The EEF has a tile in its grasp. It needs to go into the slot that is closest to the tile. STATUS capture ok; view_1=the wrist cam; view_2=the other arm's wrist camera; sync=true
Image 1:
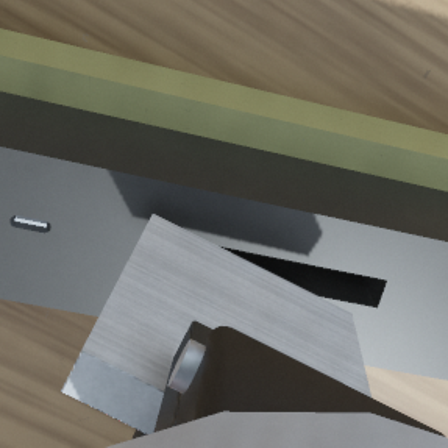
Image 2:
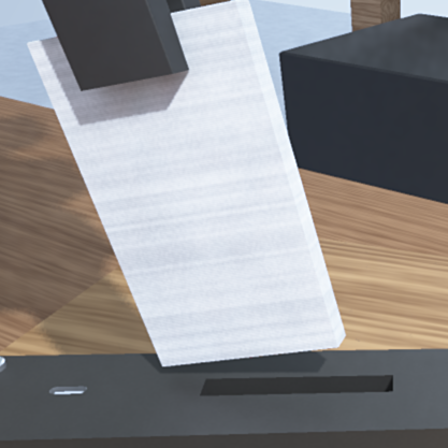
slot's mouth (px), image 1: [283, 274]
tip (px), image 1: [245, 276]
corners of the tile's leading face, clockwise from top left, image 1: [152, 213], [352, 313], [338, 339], [139, 239]
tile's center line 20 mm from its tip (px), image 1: [242, 308]
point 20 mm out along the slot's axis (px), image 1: [299, 322]
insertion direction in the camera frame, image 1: [-0.13, -0.29, 0.95]
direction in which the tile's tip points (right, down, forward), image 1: [0.03, -0.09, 1.00]
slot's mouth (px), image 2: [299, 385]
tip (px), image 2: [253, 351]
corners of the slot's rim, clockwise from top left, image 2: [205, 378], [393, 375], [392, 391], [199, 396]
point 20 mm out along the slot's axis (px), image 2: [290, 318]
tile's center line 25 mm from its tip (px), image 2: [220, 257]
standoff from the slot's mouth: 9.0 mm
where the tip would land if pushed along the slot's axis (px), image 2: [258, 380]
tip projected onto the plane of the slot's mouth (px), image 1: [240, 256]
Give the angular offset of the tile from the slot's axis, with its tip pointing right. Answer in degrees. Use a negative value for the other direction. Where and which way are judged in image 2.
9
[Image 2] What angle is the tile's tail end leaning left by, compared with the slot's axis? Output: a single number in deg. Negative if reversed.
9
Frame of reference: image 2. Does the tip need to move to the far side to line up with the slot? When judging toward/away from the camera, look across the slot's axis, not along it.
no
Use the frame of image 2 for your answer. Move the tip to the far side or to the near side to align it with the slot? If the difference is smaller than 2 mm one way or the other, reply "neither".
near side
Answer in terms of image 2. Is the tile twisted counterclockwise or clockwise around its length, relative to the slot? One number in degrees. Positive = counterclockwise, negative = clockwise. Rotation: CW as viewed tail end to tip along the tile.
-11
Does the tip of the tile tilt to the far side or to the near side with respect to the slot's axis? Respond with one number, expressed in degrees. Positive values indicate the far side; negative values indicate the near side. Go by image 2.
-11
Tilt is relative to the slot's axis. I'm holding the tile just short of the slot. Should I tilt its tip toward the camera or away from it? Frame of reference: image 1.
Toward the camera.
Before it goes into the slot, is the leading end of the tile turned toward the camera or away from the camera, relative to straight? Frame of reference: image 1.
away
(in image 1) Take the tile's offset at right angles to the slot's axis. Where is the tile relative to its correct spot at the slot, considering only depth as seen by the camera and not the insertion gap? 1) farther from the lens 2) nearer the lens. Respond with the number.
2
